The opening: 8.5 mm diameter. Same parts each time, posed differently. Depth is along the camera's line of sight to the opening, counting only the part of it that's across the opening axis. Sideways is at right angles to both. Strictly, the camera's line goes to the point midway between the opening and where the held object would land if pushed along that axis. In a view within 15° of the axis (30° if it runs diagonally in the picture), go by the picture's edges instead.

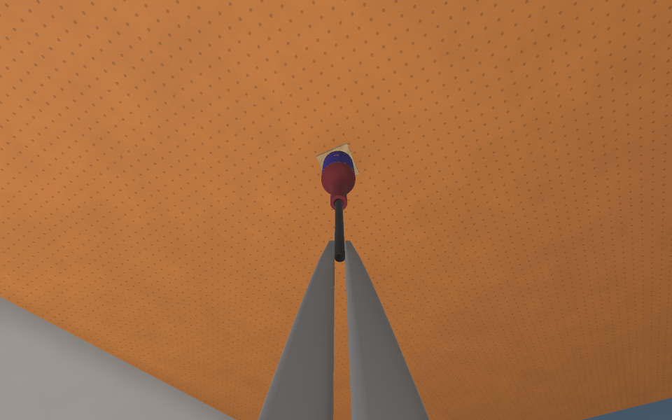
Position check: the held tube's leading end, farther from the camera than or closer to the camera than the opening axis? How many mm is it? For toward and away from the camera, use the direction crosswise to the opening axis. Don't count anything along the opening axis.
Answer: 0.0 mm
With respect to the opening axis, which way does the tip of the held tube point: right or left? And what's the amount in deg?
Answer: 0°
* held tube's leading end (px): x=338, y=203
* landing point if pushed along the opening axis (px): x=338, y=203

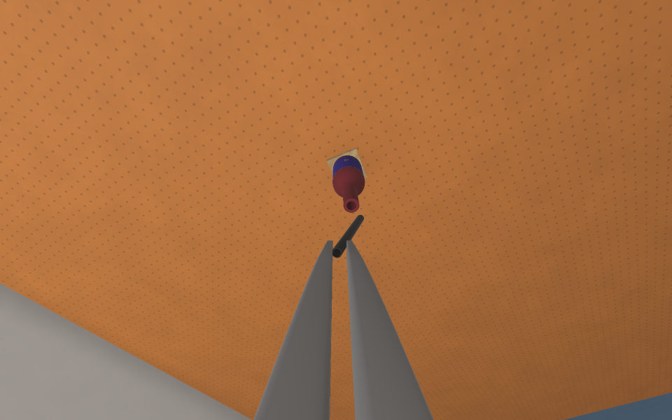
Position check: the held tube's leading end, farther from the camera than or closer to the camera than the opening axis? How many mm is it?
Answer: farther, 3.9 mm
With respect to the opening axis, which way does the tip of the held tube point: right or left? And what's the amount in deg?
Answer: right, 14°
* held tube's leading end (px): x=360, y=218
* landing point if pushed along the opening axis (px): x=358, y=208

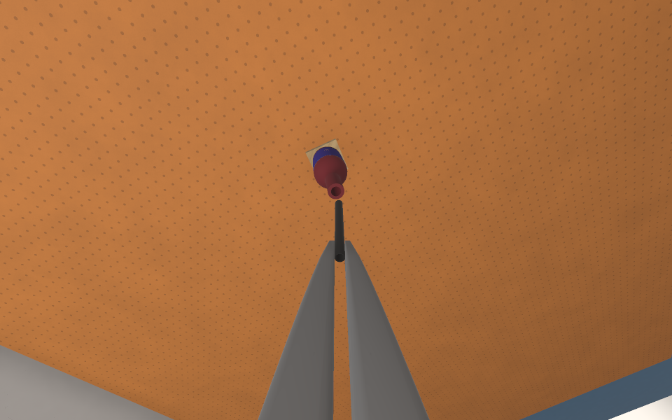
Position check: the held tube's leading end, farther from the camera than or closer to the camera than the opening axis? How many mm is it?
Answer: farther, 7.3 mm
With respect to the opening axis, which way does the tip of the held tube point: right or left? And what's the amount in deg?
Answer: right, 6°
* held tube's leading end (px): x=338, y=203
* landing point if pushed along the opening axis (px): x=337, y=199

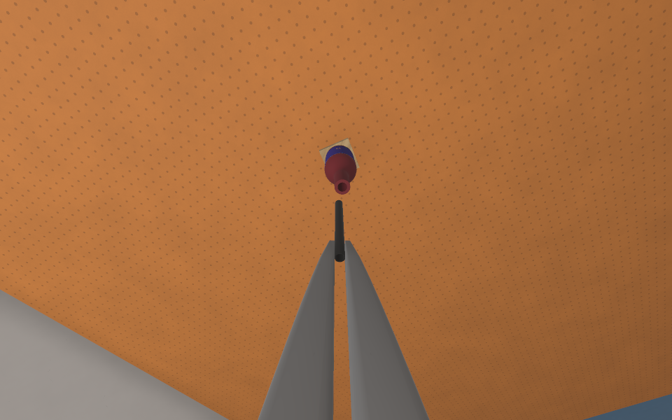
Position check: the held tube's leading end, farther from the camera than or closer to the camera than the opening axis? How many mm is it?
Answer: farther, 5.7 mm
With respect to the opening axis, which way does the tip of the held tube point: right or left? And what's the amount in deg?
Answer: right, 1°
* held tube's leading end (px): x=338, y=203
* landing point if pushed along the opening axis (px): x=338, y=193

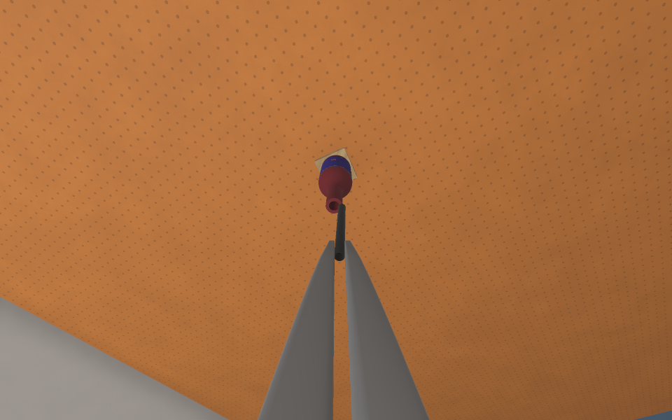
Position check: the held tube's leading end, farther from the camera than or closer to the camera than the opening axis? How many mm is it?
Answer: 0.0 mm
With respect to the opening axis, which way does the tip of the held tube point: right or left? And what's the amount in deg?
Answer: right, 1°
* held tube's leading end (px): x=341, y=207
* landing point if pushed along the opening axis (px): x=341, y=206

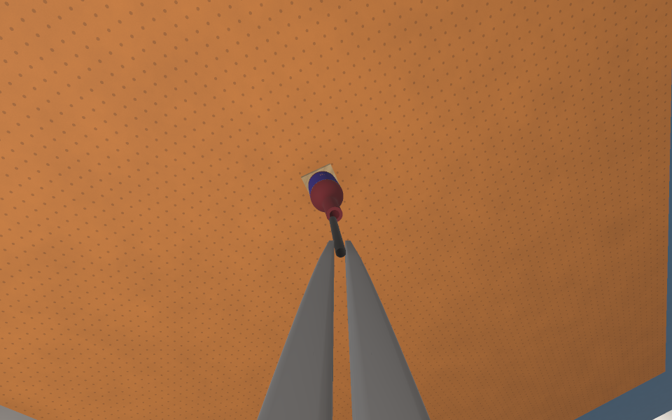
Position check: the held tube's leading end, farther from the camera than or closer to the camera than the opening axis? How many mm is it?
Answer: farther, 2.2 mm
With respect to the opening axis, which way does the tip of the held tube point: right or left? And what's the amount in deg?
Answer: right, 2°
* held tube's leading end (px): x=332, y=219
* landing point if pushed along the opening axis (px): x=332, y=218

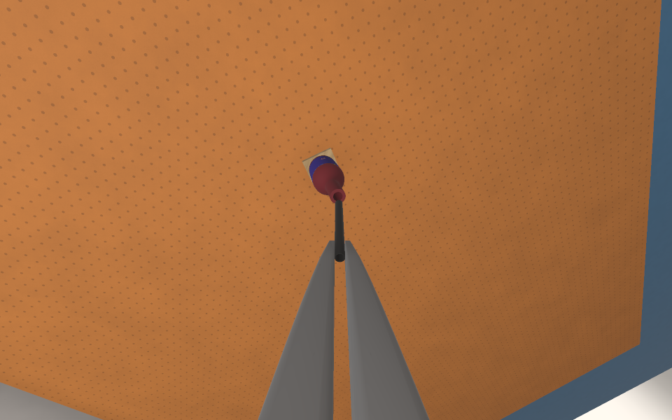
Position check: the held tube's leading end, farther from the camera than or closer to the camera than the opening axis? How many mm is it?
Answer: closer, 2.2 mm
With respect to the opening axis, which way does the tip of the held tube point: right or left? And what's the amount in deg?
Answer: right, 11°
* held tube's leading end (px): x=338, y=203
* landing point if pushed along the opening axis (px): x=334, y=195
